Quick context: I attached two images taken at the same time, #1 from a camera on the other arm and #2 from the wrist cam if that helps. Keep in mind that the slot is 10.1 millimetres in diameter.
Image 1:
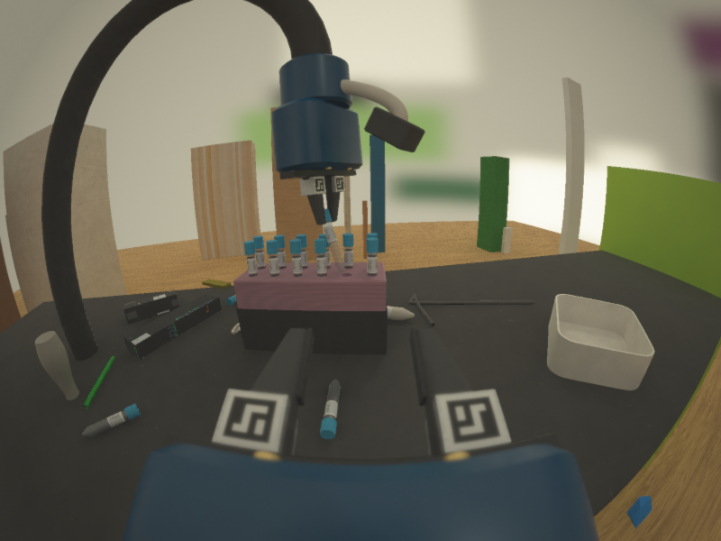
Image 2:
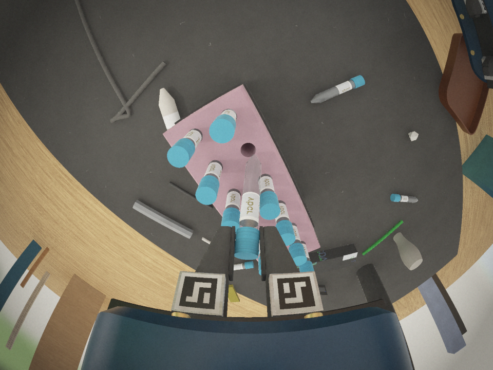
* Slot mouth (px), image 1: [347, 274]
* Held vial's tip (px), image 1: [342, 272]
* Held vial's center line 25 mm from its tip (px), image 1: [334, 248]
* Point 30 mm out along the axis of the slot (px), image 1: [346, 245]
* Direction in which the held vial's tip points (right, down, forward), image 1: [0.31, 0.95, 0.04]
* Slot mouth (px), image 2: [248, 150]
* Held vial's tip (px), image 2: [254, 155]
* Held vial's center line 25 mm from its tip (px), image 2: [251, 186]
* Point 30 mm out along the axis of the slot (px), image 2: [248, 169]
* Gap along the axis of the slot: 3.3 mm
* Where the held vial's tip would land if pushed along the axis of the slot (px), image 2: [254, 153]
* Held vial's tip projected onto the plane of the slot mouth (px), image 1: [342, 275]
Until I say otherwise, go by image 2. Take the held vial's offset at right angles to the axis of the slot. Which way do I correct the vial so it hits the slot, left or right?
left
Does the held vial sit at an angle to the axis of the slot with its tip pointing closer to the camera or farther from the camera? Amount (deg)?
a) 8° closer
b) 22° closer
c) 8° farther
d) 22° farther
b
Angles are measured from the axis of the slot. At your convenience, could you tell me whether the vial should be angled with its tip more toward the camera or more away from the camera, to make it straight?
Away
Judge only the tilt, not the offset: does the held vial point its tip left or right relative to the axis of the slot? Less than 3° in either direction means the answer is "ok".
Right
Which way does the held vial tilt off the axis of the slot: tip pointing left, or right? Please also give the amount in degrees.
6° right
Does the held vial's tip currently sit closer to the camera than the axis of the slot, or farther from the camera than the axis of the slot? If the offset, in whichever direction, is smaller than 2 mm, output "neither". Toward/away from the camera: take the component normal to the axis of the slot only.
Farther
